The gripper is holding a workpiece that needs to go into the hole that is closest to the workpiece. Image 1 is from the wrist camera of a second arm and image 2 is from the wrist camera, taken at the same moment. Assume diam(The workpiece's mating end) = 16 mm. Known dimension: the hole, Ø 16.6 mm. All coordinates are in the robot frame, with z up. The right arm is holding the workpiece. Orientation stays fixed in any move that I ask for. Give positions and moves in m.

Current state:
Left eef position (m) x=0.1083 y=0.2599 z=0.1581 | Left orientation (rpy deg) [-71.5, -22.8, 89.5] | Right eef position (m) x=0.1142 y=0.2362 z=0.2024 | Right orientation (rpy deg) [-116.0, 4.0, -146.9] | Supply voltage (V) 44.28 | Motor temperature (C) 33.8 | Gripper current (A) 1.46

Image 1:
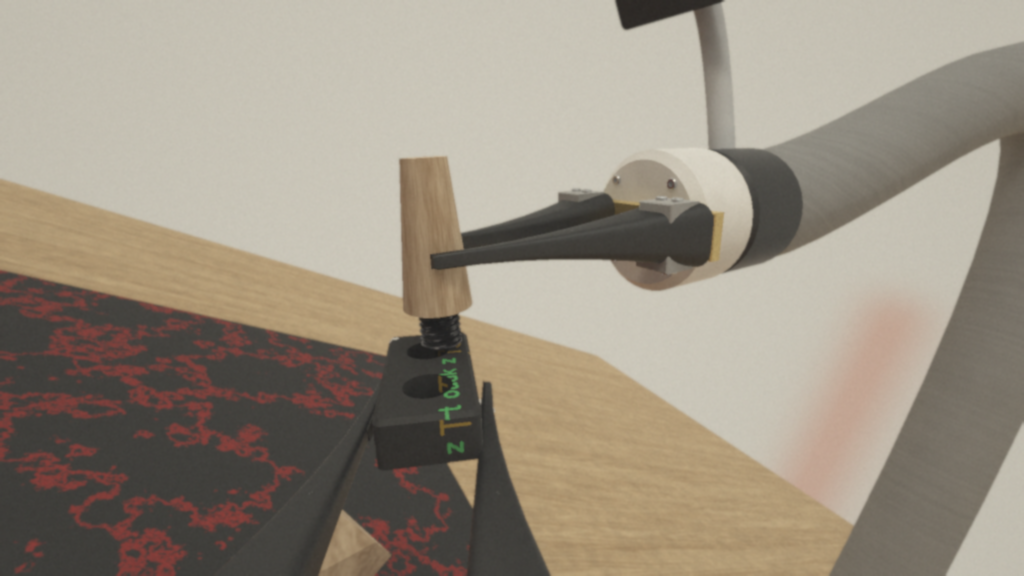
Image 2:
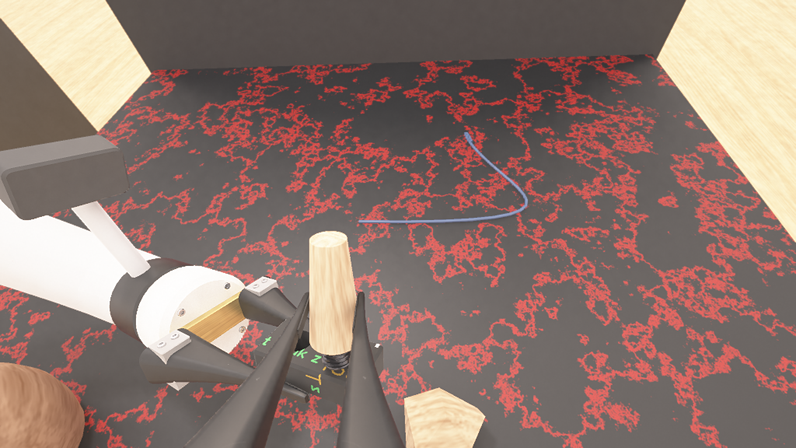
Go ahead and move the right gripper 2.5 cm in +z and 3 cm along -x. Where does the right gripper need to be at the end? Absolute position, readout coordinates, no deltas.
x=0.0842 y=0.2362 z=0.2274
